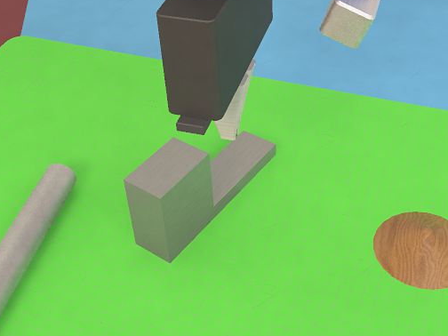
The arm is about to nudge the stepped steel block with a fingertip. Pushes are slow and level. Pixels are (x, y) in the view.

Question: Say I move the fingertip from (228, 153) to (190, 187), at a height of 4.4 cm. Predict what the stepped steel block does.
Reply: It slides, and turns clockwise by about 15° (seen from above).
